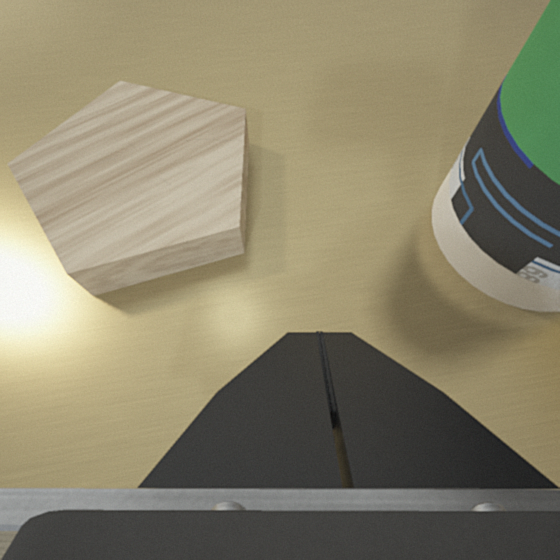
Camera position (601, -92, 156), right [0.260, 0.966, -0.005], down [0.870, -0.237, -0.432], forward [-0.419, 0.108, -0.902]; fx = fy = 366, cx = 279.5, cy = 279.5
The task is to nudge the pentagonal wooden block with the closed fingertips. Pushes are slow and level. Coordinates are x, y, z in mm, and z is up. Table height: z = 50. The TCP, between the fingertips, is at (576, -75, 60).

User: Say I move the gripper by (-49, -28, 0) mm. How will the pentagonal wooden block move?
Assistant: It slides along with almost no turn.

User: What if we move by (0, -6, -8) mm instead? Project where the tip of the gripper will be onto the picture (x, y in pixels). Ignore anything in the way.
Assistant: (295, 350)

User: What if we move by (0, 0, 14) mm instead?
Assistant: (324, 322)
